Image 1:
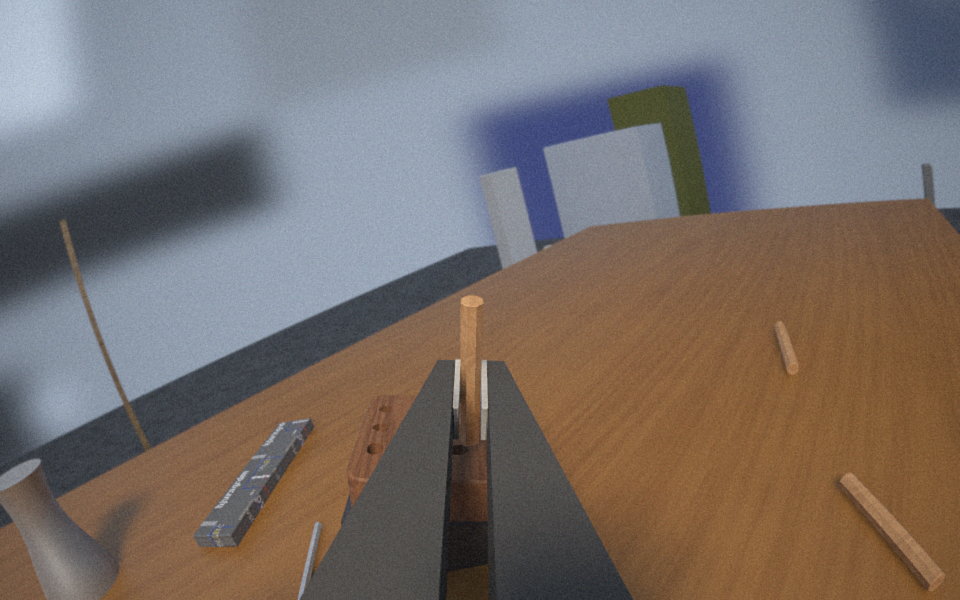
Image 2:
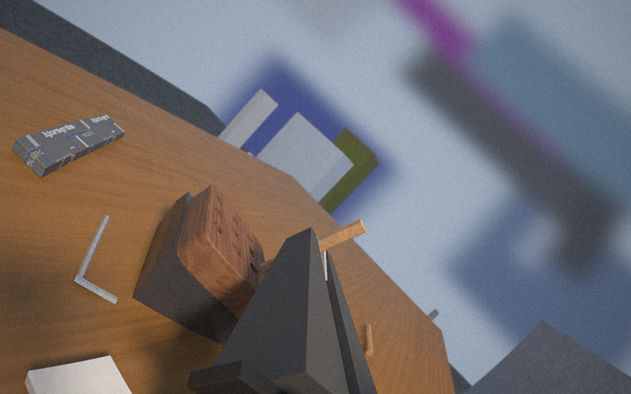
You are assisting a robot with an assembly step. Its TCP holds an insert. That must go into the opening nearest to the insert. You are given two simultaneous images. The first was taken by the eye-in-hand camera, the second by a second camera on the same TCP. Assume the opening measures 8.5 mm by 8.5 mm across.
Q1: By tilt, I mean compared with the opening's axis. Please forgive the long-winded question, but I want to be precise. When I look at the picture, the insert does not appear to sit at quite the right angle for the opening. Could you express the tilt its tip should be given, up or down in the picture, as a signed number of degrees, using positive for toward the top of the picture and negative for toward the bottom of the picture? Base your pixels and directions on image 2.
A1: -7°
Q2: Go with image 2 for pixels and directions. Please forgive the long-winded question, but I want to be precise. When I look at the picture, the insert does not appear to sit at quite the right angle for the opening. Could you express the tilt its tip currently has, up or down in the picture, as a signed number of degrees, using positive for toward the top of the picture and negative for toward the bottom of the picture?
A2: +7°
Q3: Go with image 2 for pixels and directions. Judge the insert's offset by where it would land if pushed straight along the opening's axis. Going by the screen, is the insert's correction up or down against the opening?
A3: The correction is up on the screen.
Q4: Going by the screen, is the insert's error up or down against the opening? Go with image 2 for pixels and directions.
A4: The error is down on the screen.
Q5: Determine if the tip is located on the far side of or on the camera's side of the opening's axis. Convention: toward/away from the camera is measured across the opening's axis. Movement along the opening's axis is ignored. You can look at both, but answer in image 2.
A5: far side
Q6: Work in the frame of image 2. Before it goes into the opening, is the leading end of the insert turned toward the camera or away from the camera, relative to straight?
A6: away
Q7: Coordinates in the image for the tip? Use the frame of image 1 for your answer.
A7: (469, 440)
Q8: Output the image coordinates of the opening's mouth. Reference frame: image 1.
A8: (458, 449)
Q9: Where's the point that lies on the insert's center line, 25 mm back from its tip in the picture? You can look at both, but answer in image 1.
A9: (470, 397)
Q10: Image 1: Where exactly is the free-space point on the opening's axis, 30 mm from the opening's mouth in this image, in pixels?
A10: (458, 389)
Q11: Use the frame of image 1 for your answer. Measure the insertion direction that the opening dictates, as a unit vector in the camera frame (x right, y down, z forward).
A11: [-0.02, 0.97, 0.24]
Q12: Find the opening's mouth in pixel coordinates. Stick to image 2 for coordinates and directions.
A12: (254, 268)
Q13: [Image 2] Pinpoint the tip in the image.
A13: (263, 269)
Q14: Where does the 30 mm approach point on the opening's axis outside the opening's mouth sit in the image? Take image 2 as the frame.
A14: (293, 244)
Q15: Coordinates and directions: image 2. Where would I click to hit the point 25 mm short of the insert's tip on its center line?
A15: (296, 255)
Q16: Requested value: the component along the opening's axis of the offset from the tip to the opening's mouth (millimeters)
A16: 4.5
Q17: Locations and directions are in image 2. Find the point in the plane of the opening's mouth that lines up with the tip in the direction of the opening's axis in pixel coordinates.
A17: (258, 272)
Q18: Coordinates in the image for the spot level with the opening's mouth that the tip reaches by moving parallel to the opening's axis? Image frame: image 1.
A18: (469, 448)
